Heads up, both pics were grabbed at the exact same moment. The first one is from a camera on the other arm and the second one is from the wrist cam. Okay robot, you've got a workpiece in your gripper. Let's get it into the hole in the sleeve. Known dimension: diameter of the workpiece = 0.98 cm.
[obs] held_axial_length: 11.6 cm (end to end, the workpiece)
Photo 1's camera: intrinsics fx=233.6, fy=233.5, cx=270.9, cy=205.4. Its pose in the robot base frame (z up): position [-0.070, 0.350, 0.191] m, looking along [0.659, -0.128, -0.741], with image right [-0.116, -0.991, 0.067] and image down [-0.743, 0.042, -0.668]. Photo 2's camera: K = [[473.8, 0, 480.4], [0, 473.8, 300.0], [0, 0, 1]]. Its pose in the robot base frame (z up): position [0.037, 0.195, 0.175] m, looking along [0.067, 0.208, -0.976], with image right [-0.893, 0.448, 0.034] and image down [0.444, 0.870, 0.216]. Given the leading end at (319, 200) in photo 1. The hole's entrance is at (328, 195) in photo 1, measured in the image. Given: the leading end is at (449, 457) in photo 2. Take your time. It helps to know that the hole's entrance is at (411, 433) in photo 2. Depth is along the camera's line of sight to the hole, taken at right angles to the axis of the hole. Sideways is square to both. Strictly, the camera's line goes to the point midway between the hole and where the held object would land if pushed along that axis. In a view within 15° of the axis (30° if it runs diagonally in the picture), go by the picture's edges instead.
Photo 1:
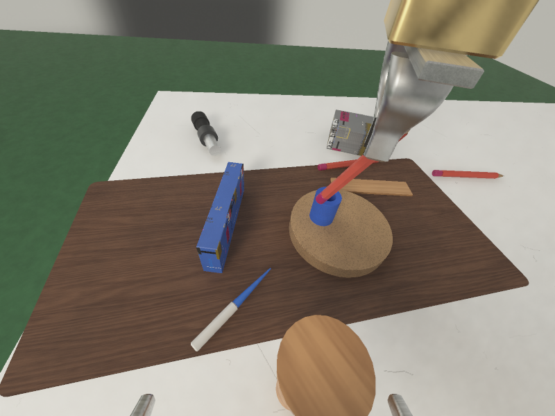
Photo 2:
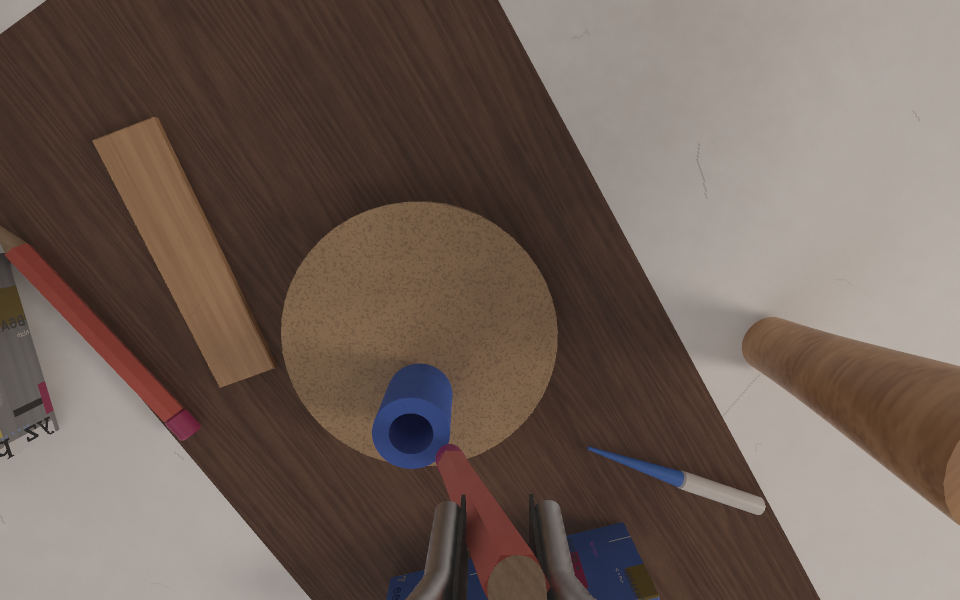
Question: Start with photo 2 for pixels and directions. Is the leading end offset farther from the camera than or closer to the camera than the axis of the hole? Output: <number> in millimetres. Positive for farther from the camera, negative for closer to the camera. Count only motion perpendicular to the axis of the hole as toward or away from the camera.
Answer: 5.7
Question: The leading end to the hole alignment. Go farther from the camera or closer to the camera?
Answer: Closer
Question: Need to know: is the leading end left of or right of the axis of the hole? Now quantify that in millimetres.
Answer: 14.4 mm right
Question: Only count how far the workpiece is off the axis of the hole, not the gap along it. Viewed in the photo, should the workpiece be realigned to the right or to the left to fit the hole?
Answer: Left
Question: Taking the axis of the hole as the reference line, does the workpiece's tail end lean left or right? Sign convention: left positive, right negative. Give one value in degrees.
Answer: -4
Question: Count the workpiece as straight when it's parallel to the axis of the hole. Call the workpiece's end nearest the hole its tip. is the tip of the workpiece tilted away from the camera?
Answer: yes
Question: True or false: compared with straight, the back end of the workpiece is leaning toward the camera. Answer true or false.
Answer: true
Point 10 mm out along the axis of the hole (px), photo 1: (331, 188)
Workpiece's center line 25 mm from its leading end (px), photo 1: (333, 187)
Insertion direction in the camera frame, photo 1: [-0.07, 0.67, 0.74]
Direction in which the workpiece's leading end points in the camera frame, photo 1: [-0.35, 0.43, 0.83]
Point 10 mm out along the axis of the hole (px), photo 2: (407, 448)
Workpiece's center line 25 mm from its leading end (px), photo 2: (457, 472)
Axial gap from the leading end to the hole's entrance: 3.0 mm
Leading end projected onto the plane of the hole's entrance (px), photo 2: (449, 453)
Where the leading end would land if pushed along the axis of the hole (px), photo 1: (318, 202)
